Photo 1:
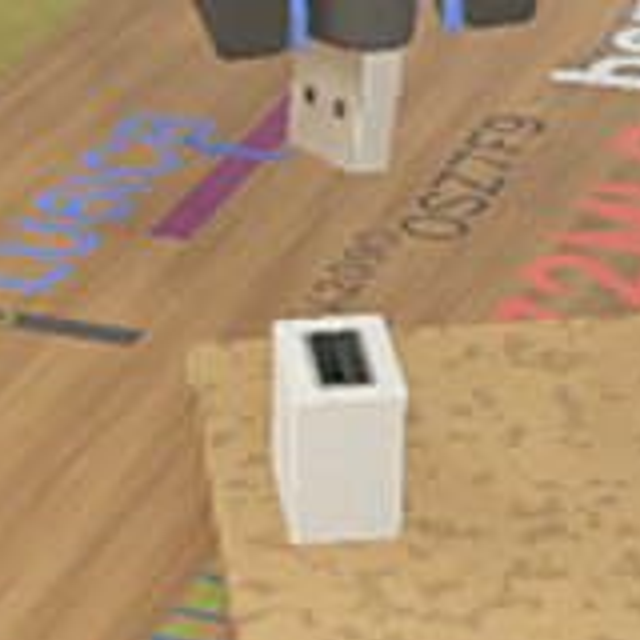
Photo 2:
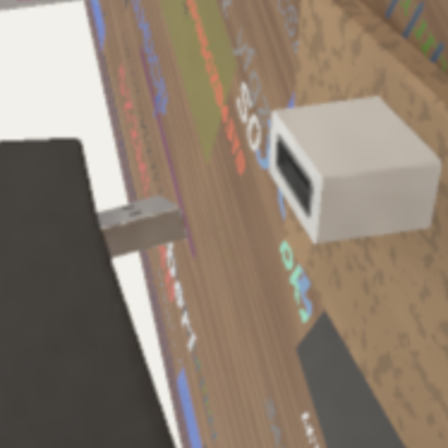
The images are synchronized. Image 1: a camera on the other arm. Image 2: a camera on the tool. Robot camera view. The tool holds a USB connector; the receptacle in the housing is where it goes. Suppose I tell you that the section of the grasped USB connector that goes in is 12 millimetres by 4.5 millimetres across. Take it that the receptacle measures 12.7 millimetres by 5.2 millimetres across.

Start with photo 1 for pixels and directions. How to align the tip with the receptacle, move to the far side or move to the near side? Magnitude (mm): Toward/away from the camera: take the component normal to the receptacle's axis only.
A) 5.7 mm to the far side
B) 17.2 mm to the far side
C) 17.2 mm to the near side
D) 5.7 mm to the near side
D
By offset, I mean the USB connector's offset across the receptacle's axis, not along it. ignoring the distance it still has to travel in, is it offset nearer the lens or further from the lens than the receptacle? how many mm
further from the lens, 5.7 mm
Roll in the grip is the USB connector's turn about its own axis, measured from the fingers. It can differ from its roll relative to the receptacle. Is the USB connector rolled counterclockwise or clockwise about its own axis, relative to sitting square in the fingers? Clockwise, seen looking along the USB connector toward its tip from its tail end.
counterclockwise
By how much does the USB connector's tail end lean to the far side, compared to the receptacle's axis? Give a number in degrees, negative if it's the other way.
+5.6
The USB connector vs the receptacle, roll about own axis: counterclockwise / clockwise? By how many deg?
27.3° counterclockwise
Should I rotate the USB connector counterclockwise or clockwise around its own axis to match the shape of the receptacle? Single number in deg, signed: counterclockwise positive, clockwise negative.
-27.3
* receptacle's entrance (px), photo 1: (338, 358)
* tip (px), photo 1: (336, 157)
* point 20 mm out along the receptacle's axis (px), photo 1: (343, 173)
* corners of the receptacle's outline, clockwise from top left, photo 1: (306, 333), (354, 330), (370, 384), (321, 387)
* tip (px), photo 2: (174, 215)
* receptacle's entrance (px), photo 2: (293, 174)
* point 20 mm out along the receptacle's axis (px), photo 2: (160, 192)
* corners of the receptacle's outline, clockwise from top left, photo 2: (279, 137), (311, 184), (308, 213), (277, 165)
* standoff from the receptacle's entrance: 19.5 mm
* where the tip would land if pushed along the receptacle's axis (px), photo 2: (308, 197)
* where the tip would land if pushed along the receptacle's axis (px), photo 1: (331, 334)
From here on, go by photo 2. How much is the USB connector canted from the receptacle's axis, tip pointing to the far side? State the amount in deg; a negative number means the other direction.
+0.5
